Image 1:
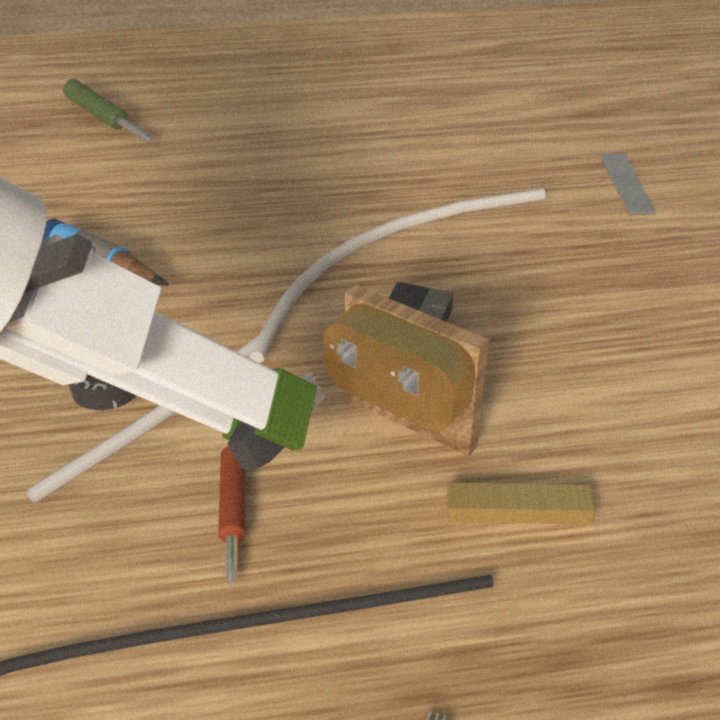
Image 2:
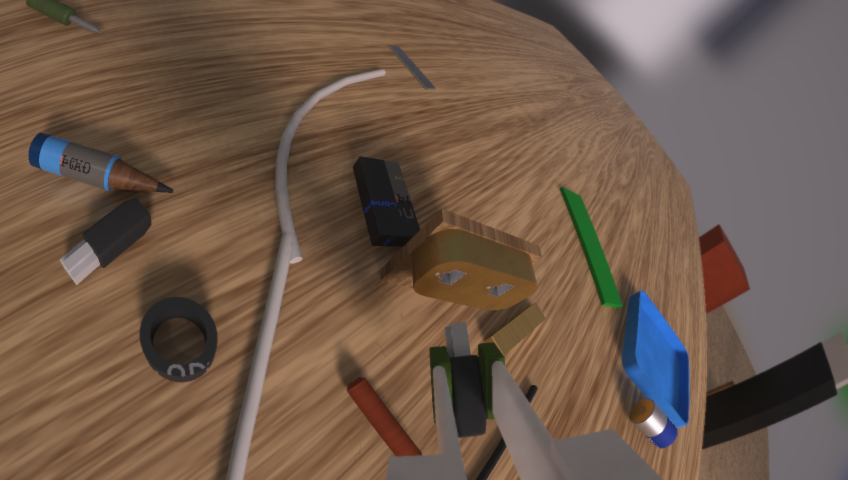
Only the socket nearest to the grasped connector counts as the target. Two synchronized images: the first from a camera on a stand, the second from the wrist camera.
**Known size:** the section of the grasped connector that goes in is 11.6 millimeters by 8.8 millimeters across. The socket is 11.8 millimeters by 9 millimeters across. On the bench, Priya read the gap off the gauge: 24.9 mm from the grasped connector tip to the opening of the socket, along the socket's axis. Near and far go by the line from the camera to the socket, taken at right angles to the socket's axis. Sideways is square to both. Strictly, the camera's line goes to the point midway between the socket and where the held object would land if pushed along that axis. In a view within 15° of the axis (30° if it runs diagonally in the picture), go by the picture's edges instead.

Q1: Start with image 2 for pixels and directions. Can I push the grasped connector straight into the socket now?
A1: No. Twist the grasped connector 33 degrees clockwise, as seen from its back end. Then push it straight in.
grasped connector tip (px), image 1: (313, 385)
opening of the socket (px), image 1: (348, 353)
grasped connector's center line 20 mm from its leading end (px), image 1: (284, 414)
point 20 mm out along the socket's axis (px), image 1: (320, 379)
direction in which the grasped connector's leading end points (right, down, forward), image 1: [0.53, -0.54, 0.66]
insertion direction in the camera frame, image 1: [0.56, -0.52, 0.64]
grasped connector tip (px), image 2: (457, 327)
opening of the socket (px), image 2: (452, 277)
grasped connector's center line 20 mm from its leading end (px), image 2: (463, 372)
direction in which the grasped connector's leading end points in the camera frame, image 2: [-0.09, -0.83, 0.55]
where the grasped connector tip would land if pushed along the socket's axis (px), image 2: (452, 277)
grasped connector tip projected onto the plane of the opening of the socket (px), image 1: (348, 353)
